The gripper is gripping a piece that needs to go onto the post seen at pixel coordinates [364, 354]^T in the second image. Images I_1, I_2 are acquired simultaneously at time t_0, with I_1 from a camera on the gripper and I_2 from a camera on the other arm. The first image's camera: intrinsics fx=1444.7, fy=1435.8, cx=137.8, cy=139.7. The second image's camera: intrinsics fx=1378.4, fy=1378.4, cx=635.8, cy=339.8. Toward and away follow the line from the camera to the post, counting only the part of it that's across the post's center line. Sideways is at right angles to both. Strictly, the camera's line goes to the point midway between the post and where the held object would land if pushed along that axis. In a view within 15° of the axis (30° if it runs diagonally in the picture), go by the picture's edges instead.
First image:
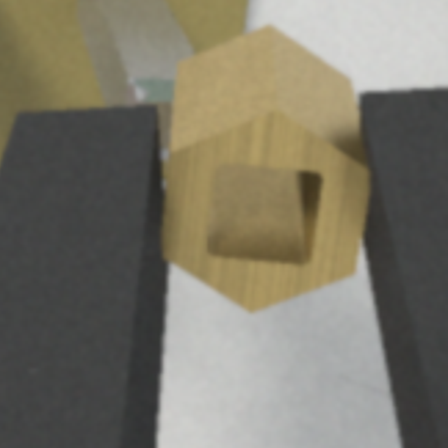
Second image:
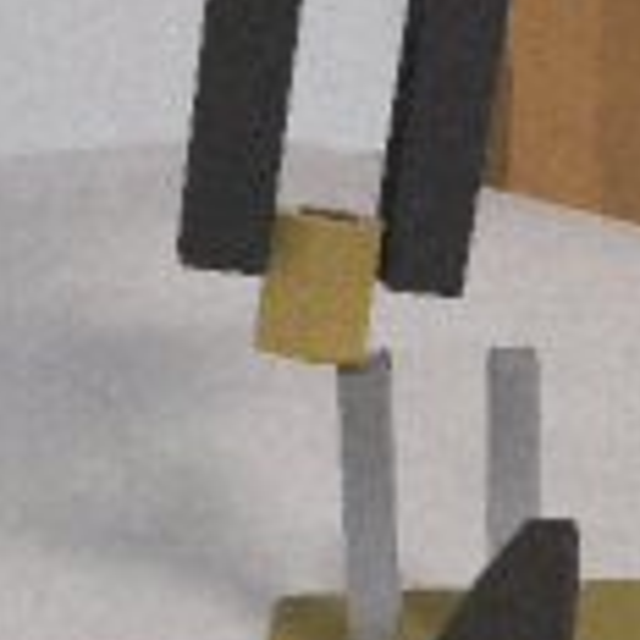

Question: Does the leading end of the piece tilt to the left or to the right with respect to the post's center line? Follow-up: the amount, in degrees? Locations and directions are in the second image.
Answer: left, 10°
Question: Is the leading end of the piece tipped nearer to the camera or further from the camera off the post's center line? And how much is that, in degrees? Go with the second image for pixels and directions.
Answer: nearer, 4°
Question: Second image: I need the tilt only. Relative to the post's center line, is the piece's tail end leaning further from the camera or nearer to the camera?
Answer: further
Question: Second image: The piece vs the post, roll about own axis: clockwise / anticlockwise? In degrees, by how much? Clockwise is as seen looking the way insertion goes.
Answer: anticlockwise, 1°
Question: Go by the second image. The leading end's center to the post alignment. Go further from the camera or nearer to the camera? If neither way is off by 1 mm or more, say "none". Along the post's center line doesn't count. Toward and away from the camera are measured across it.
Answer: further
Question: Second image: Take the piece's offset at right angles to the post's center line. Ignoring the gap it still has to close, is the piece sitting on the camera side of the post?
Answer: Yes
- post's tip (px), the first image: (169, 126)
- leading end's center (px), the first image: (258, 115)
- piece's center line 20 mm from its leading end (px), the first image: (263, 196)
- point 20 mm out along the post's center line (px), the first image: (199, 195)
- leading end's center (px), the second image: (309, 348)
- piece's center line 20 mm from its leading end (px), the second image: (325, 237)
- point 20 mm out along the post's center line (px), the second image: (360, 245)
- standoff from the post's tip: 2.1 mm
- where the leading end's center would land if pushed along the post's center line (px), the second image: (310, 360)
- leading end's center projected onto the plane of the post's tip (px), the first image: (254, 109)
